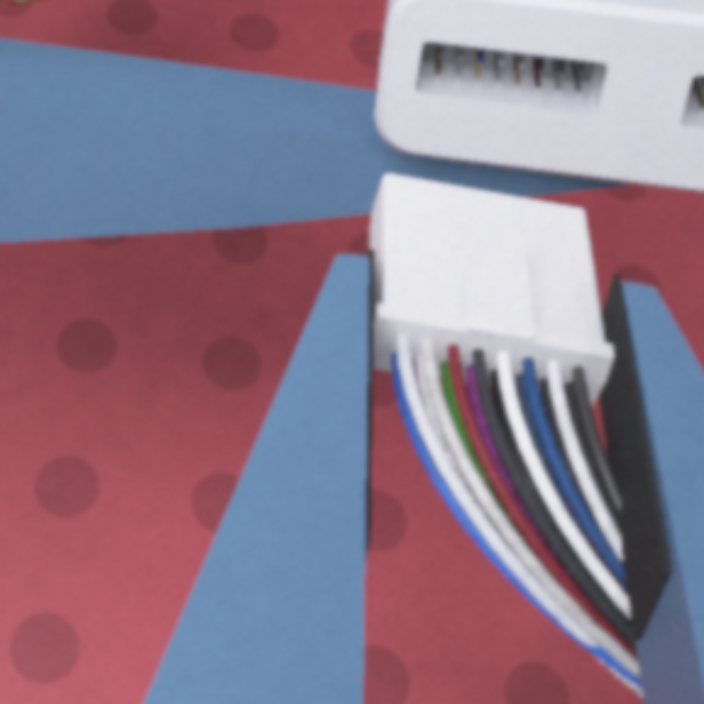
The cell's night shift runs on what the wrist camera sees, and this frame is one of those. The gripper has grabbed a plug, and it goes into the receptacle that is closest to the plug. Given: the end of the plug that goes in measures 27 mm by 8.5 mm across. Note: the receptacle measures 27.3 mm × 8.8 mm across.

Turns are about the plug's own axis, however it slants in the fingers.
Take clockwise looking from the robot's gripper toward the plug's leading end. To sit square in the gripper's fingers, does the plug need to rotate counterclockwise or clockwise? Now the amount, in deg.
Counterclockwise, 6°
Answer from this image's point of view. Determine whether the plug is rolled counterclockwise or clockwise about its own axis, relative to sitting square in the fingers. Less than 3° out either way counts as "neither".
Clockwise
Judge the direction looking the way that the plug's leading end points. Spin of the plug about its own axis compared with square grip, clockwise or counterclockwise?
Clockwise
